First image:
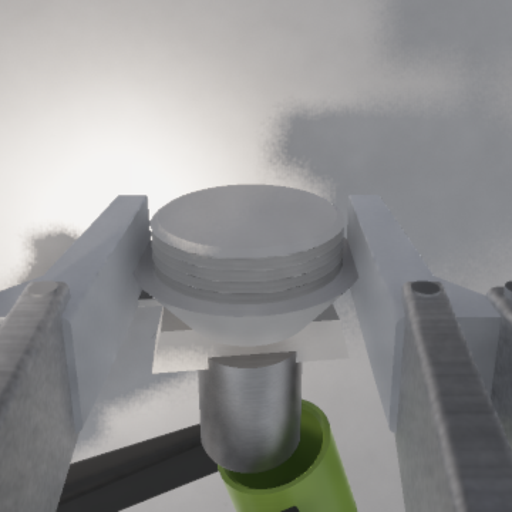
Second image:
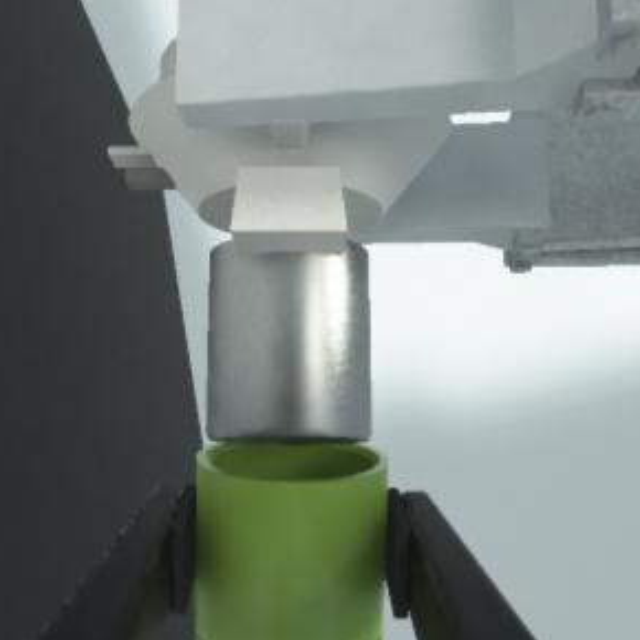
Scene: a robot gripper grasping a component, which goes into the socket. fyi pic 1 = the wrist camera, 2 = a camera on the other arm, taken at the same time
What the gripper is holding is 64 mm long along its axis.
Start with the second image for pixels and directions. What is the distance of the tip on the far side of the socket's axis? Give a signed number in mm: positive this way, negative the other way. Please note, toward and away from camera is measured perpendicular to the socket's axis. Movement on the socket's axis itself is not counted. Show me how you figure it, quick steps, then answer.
The second image: tip at x=288, y=440, socket at x=292, y=456
The first image: tip at x=250, y=435, socket at x=273, y=441
Let g be the gap along the axis, d the offset away from the second image's camera, and s the offset to the right in the second image
s ≈ -0.6 mm
In the second image it looks 2.4 mm out along the axis: 0.97 g + 0.25 d = 2.4
In the first image it looks -4.9 mm across the axis (right is positive): 0.99 d - 0.14 s = -4.9
Solving: g = 3.8 mm, d = -5.0 mm
So: -5.0
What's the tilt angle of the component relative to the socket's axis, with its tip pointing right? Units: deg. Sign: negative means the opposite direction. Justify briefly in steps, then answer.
Tip at x=288, y=440
50 mm back along its center line: x=290, y=145
If it were straight, that would be at x=294, y=120
The difference has a component of 4.3 px left
At about 6.18 px/mm, that's 4.3 / 6.18 = 0.7 mm
Its tail end leans asin(0.7 / 50) = 1° that way, so its tip points right
So: 1
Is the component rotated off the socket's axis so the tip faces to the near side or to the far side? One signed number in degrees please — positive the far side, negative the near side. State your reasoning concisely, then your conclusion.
If it were straight, the component would be seen about 77° from end-on
It's seen about 93° from end-on
Its tail end leans 93 - 77 = 16° to the far side, so its tip points to the near side
So: -16
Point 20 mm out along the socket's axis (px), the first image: x=251, y=383
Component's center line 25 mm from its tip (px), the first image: x=249, y=354
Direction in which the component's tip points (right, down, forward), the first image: [0.00, 0.96, 0.29]
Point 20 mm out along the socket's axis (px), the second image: x=294, y=336
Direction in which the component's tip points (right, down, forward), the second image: [-0.01, 0.98, -0.19]
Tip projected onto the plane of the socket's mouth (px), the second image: x=288, y=463
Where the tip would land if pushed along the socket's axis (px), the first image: x=255, y=446
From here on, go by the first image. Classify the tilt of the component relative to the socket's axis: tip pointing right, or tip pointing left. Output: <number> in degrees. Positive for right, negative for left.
-17
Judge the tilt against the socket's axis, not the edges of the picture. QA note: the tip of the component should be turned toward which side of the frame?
Right
